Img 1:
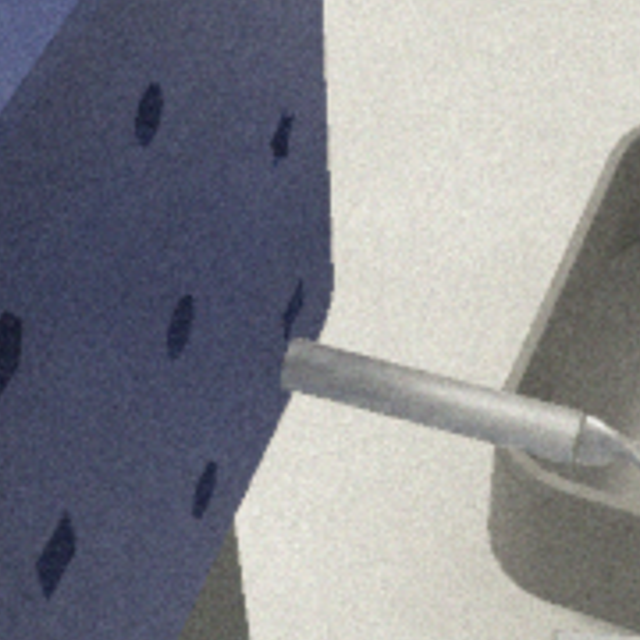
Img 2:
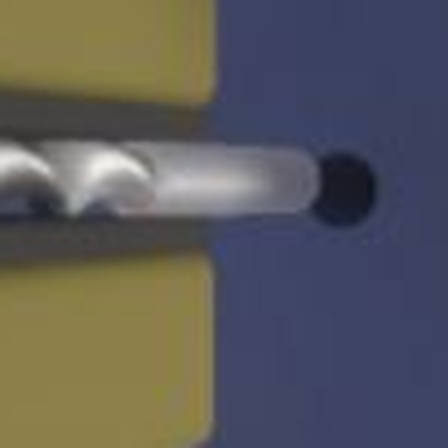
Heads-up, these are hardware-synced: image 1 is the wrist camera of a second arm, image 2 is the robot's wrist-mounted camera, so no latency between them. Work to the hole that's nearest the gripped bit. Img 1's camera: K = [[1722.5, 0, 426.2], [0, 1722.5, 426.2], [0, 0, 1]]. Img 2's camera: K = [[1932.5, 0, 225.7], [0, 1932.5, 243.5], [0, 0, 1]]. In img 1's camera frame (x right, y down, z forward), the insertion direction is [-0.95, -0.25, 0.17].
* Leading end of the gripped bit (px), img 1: x=285, y=361
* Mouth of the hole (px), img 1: x=180, y=327
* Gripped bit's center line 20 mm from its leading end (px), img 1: x=492, y=416
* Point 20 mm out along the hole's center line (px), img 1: x=381, y=379
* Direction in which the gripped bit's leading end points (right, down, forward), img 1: [-0.95, -0.25, 0.17]
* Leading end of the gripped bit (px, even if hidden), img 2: x=292, y=180
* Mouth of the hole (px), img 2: x=340, y=190
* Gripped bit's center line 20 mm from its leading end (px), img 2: x=185, y=179
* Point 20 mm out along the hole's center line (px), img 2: x=247, y=190
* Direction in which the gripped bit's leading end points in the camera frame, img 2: [0.40, -0.03, 0.92]
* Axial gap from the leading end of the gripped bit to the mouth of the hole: 10.8 mm
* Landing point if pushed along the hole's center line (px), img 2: x=340, y=181
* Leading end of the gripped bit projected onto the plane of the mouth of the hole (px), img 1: x=177, y=333
